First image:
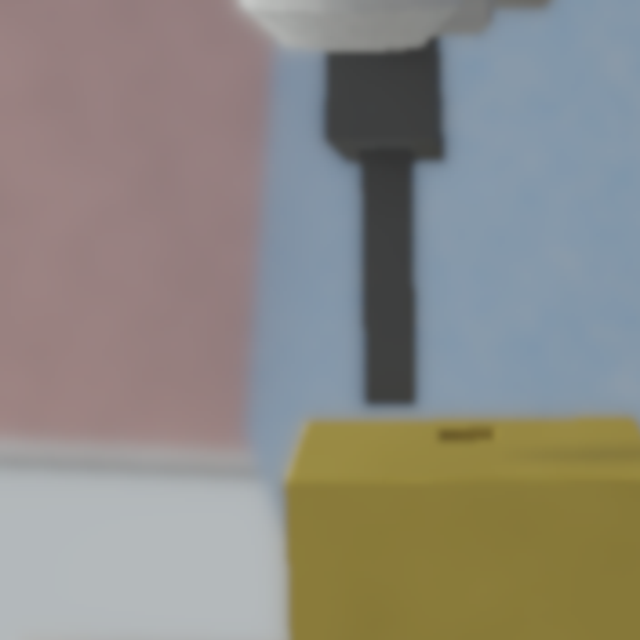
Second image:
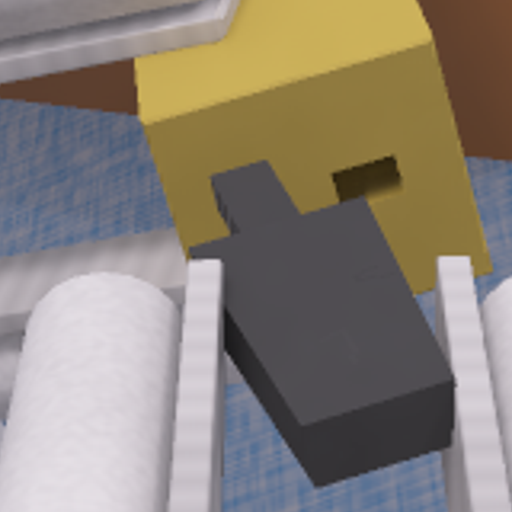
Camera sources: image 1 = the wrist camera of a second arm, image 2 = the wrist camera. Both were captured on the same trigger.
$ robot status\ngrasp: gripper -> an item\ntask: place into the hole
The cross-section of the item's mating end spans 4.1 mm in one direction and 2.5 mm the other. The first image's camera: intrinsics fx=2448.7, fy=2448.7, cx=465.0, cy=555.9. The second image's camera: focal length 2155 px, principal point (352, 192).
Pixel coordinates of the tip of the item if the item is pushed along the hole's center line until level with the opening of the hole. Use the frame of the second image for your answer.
(238, 167)
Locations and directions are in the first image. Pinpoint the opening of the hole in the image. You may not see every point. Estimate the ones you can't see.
(467, 434)
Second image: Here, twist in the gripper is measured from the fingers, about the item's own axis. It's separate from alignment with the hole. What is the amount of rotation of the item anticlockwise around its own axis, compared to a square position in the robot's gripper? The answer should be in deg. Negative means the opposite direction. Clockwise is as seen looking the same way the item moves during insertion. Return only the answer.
+11
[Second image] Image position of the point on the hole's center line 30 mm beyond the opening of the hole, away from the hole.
(437, 398)
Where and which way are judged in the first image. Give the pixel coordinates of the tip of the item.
(390, 407)
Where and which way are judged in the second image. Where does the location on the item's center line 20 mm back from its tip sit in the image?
(312, 307)
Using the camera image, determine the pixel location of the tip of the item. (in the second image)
(241, 183)
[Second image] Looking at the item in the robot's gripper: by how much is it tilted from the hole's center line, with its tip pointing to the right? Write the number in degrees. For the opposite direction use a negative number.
-8
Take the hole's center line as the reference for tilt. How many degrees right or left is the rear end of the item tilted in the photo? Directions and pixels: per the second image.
8° right.
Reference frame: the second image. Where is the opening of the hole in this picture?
(368, 183)
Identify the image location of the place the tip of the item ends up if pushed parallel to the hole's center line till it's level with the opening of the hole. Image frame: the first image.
(391, 460)
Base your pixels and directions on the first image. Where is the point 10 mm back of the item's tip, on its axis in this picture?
(388, 208)
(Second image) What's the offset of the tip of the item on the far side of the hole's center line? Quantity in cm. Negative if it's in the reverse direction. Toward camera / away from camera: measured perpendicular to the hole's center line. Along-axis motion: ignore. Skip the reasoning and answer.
-0.37
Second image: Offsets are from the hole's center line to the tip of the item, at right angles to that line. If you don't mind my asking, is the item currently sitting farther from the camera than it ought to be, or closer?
closer
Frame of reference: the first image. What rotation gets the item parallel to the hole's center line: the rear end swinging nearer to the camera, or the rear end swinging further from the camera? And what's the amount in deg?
8° nearer
